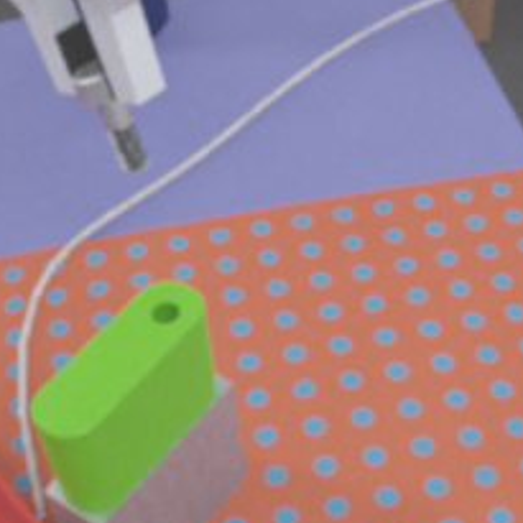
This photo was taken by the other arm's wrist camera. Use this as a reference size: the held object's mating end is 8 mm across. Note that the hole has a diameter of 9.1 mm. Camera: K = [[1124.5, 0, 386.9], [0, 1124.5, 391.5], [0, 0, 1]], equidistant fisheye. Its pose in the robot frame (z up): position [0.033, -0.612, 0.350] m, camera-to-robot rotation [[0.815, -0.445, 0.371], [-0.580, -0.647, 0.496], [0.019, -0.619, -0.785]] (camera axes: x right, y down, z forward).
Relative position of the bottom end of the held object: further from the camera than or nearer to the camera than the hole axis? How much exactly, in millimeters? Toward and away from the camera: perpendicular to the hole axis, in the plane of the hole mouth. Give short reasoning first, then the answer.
Bottom at (136, 167), hole at (165, 313)
Gap along the axis ≈ 57.4 mm
Pushed straight in, it lands at (163, 310)
Its miss has a component of 3.1 px further from the camera
Scale that way ≈ 2.37 px/mm
Offset = 3.1 / 2.37 = 1.3 mm
Answer: Further, 1.3 mm

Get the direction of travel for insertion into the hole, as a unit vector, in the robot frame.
[0.00, 0.00, -1.00]

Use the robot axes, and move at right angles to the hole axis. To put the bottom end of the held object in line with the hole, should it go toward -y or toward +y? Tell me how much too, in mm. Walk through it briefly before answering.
Move to the right ≈ 0.6 mm, along [0.94, -0.34, 0.00]
Move further from the camera ≈ -1.3 mm, along [0.34, 0.94, 0.00]
y: 0.6 × -0.34 + -1.3 × 0.94 = -1.4 mm
Answer: -y, 1.4 mm

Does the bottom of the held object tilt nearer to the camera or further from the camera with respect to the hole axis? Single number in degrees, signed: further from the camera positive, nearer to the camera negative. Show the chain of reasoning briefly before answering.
If it were straight, the held object would be seen about 51° from end-on
It's seen about 66° from end-on
Its rear end leans 66 - 51 = 15° further from the camera, so its bottom points nearer to the camera
Answer: -15

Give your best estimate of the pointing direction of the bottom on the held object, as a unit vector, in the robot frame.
[0.09, -0.30, -0.95]

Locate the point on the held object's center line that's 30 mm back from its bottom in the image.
(98, 70)

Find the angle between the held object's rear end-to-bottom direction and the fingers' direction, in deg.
0 degrees

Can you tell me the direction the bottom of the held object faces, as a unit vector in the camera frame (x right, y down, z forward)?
[0.23, 0.75, 0.63]

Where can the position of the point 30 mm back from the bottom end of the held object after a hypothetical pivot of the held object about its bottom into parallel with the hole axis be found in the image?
(121, 78)
